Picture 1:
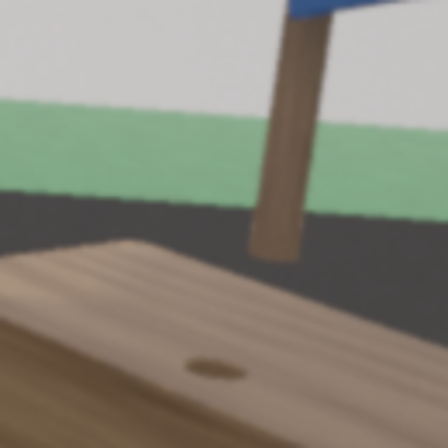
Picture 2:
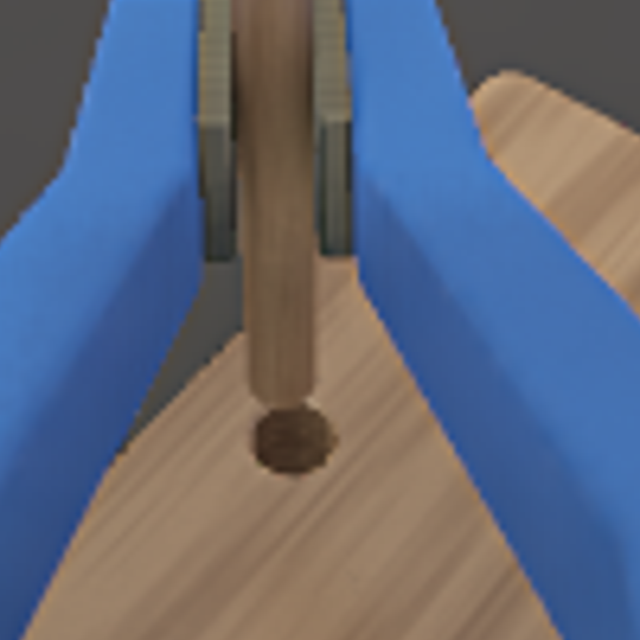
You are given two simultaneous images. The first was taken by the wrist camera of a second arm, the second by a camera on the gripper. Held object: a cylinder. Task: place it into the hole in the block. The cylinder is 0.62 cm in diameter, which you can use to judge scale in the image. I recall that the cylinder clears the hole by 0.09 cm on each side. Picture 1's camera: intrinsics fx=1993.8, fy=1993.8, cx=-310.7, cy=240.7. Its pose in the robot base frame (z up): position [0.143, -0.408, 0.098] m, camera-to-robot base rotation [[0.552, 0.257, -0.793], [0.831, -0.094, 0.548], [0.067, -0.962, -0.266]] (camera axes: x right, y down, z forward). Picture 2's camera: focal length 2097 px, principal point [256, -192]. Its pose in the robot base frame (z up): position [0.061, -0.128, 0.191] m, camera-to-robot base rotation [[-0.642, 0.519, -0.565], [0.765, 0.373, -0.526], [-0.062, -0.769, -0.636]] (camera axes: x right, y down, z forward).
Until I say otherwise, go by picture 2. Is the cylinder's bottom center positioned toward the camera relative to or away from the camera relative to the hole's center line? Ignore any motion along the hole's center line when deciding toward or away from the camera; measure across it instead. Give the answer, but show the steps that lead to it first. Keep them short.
Picture 2: bottom at [281, 379], hole at [292, 436]
Picture 1: bottom at [272, 255], hole at [215, 368]
Let g be the gap along the axis, d the offset away from picture 2's camera, and s the offset to the right in picture 2
s ≈ -0.5 mm
In picture 2 it looks 4.9 mm out along the axis: 0.56 g + 0.83 d = 4.9
In picture 1 it looks 15.5 mm out along the axis: 0.95 g - 0.02 d + 0.3 s = 15.5
Solving: g = 16.4 mm, d = -5.1 mm
So: Toward
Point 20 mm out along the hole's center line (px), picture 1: [236, 222]
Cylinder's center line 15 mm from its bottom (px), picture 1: [290, 141]
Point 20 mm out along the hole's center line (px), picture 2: [281, 306]
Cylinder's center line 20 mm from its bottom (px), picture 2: [278, 235]
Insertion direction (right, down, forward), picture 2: [0.06, 0.77, 0.64]
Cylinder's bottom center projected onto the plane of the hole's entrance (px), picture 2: [291, 482]
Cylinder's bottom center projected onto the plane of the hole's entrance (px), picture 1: [254, 374]
